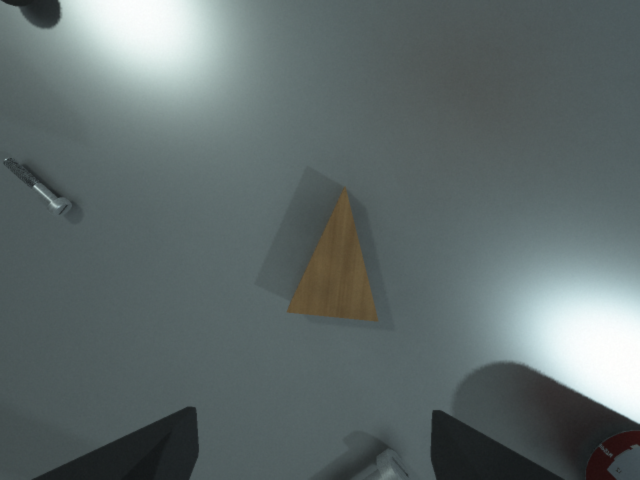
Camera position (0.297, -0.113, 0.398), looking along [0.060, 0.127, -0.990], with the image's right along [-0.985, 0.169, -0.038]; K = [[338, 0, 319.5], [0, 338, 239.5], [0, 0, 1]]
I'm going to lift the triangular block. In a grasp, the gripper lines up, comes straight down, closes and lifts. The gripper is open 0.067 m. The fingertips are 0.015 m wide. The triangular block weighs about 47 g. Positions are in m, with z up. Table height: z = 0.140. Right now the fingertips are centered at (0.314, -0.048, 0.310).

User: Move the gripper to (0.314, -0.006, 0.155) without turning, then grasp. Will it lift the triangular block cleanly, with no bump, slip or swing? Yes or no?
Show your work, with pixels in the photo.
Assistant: Open fingertips: (289, 338) and (378, 339)
Their height above the table: 0.015 m
Way in: clear.
Between the pads: nothing. They close 0.010 m to the side of it.
Answer: No

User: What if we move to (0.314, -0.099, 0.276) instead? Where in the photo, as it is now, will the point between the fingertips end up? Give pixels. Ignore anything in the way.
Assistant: (294, 240)

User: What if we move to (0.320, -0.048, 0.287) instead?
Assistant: (299, 390)

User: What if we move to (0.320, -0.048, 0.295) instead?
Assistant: (296, 401)

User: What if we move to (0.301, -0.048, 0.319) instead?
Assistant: (362, 450)

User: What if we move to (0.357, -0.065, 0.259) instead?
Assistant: (216, 327)

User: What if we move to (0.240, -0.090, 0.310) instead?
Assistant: (568, 247)

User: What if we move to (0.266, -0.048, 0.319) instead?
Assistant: (501, 433)

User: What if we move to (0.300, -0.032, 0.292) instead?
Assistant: (364, 431)
